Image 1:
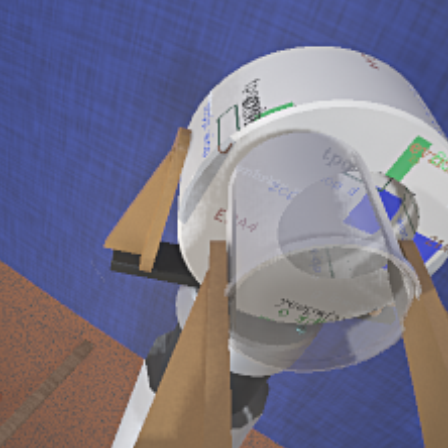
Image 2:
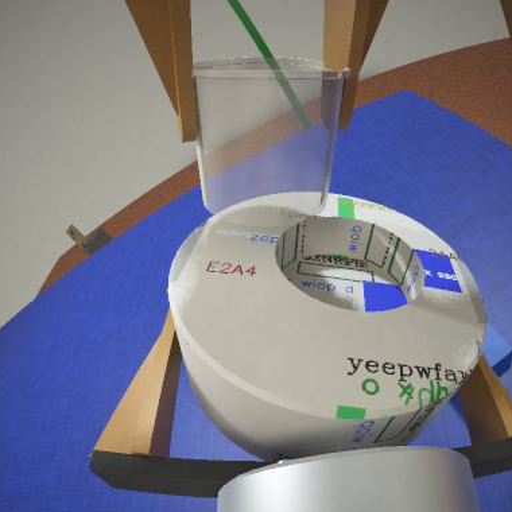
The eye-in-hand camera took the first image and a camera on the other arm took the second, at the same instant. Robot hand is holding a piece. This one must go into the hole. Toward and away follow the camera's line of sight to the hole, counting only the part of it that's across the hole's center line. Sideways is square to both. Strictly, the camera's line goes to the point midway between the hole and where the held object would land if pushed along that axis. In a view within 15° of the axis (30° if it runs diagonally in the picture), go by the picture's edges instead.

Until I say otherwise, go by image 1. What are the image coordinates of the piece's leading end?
(300, 193)

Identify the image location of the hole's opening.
(349, 229)

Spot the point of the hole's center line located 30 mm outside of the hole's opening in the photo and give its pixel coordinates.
(368, 300)

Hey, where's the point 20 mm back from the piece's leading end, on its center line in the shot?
(309, 243)

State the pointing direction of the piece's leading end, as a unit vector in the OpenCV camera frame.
[0.02, -0.74, 0.68]

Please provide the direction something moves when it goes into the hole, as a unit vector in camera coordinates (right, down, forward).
[0.02, -0.74, 0.68]

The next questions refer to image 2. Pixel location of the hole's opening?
(351, 256)

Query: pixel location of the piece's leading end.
(265, 194)

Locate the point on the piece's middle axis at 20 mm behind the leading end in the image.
(265, 137)

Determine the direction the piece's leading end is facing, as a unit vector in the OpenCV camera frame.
[0.01, 0.67, 0.74]

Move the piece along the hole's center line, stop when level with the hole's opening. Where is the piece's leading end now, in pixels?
(264, 224)

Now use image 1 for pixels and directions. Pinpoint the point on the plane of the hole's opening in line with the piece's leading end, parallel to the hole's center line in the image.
(295, 168)

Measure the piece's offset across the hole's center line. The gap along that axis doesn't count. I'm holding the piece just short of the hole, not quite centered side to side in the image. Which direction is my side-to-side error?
Leftward.

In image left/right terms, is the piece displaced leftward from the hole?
Yes

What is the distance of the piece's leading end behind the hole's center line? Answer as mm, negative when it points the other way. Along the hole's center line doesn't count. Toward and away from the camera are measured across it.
-30

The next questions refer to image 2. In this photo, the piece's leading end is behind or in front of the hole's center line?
Behind

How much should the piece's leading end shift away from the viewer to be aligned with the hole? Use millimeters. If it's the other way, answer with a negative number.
-13

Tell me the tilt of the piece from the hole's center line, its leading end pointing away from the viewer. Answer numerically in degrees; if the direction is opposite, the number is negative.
0.1

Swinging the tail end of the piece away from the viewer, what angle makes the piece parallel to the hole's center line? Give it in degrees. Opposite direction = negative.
0.1
